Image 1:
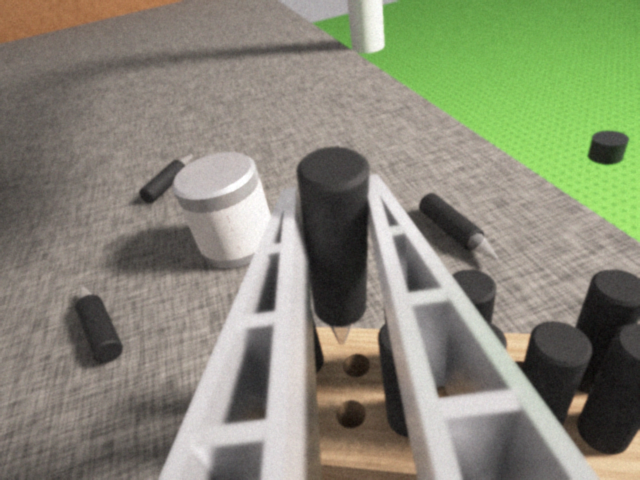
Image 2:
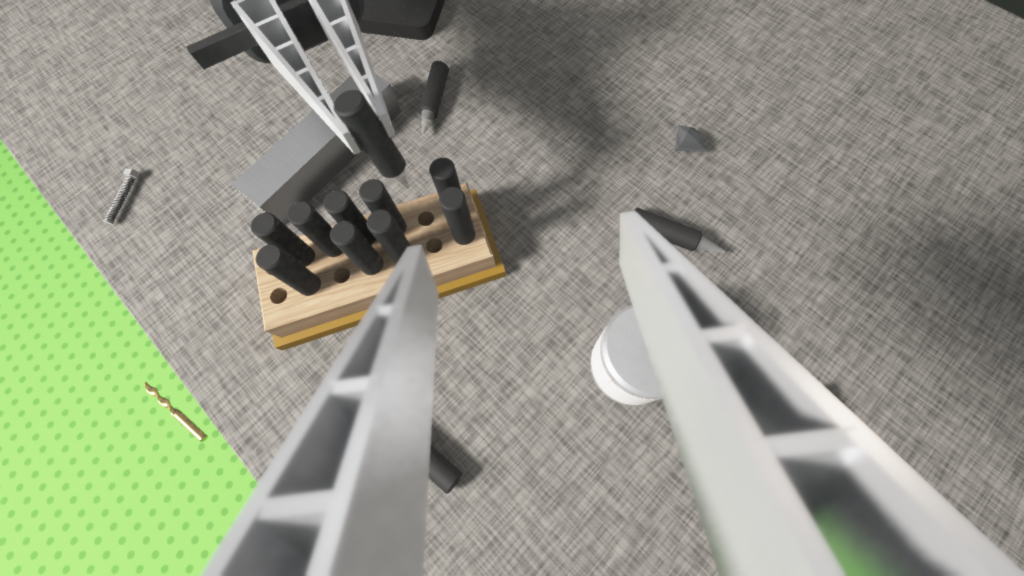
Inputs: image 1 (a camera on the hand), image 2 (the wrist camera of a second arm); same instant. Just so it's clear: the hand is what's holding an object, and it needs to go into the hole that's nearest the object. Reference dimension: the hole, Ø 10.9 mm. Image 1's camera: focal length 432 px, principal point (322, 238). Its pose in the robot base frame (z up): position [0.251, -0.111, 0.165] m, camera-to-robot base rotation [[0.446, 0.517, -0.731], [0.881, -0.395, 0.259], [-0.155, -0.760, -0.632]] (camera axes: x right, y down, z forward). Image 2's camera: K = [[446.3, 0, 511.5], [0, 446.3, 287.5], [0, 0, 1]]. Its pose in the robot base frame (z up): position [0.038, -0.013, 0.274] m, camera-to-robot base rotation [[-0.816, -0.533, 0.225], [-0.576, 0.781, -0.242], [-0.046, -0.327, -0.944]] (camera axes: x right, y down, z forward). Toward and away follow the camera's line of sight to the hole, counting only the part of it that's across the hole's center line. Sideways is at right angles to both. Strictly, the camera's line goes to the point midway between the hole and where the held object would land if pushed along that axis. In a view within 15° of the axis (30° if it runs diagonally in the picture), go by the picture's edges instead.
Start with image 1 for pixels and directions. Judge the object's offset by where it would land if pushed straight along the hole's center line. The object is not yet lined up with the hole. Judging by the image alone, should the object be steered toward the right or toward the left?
Toward the left

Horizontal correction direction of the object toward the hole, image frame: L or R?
L

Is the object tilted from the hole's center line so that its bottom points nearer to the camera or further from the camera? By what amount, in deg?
further, 6.4 degrees

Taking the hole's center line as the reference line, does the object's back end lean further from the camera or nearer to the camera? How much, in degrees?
nearer, 6.4 degrees

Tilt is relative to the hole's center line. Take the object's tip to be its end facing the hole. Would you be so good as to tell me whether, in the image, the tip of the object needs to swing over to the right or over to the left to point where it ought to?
It needs to swing 4.6° over to the right.
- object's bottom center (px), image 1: (341, 342)
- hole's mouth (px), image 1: (350, 413)
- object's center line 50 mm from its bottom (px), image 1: (335, 222)
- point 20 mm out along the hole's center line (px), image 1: (344, 383)
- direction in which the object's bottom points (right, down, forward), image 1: [0.06, 0.70, 0.71]
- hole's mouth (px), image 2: (426, 218)
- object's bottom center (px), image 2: (407, 187)
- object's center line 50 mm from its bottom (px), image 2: (365, 126)
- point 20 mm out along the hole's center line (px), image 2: (418, 203)
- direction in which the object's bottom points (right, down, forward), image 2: [0.18, 0.36, 0.92]
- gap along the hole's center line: 0.0410 m
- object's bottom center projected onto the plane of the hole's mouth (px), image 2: (424, 221)
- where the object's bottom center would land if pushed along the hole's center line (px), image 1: (356, 410)

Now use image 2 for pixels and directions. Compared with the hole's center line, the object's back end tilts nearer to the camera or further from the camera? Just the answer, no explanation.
further

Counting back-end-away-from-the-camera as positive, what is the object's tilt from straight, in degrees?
5.6 degrees

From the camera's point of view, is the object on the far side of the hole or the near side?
The near side

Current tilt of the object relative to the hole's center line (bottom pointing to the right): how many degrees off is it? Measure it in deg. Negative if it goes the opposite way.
5.6
